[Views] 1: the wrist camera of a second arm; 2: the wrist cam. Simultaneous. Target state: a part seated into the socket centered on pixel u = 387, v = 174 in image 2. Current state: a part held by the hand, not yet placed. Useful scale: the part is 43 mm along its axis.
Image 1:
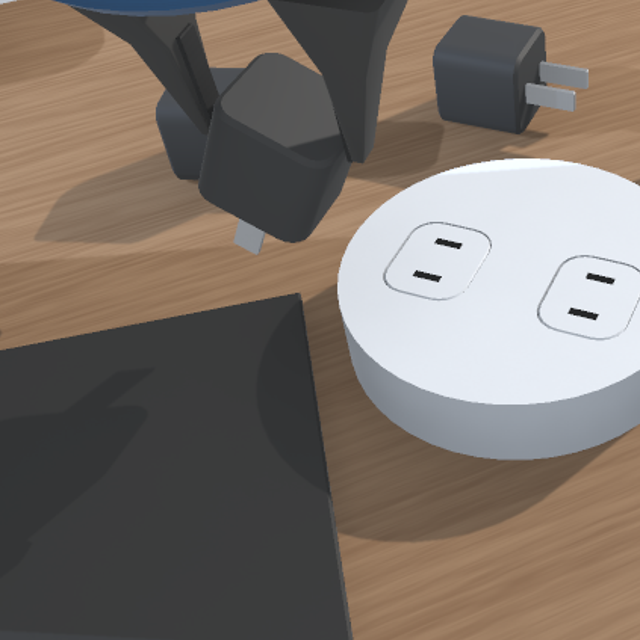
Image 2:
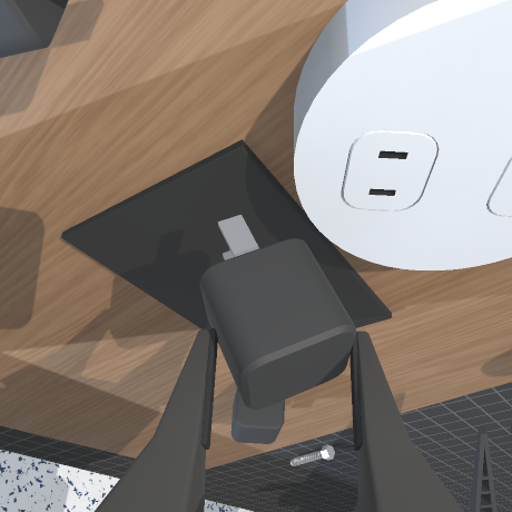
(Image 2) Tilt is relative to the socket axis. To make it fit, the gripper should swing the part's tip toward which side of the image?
Right
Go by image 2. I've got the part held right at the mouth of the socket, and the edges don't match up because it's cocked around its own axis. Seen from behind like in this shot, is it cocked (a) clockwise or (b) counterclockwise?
b
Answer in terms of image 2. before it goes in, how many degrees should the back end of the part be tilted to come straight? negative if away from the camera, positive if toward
+2°
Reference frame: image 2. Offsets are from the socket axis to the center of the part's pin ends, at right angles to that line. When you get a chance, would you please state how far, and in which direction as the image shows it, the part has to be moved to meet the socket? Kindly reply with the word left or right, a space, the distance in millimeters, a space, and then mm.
right 40.7 mm
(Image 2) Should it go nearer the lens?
Yes
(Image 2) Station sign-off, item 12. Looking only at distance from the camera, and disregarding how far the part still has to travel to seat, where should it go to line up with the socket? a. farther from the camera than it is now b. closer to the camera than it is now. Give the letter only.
b
